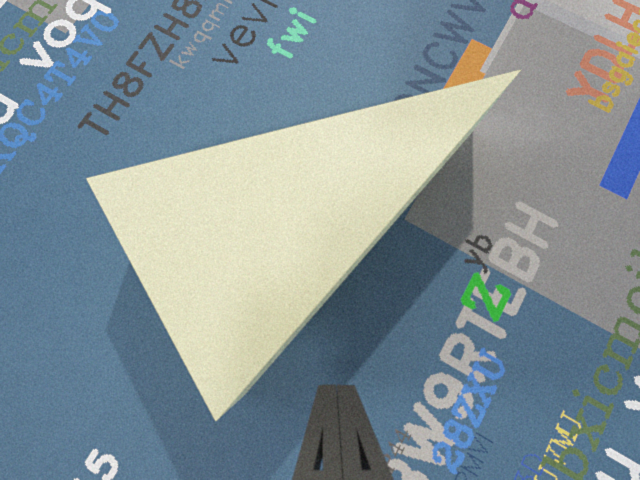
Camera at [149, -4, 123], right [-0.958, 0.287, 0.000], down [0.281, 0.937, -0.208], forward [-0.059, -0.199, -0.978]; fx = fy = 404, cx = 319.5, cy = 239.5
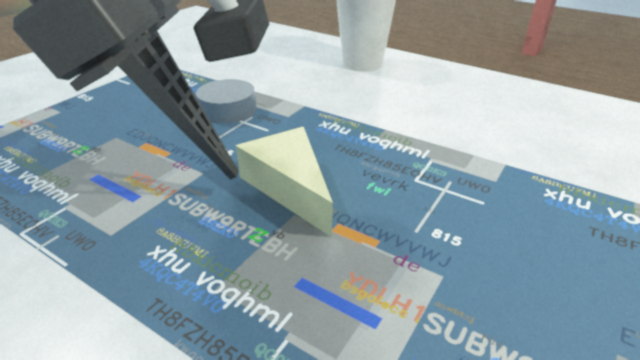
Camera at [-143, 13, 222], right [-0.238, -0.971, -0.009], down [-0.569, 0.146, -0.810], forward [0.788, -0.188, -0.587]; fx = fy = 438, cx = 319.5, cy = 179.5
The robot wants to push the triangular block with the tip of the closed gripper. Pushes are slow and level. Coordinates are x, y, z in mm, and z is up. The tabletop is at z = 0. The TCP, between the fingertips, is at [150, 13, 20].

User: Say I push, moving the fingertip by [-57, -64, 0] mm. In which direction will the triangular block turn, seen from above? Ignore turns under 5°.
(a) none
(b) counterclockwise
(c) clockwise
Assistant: b
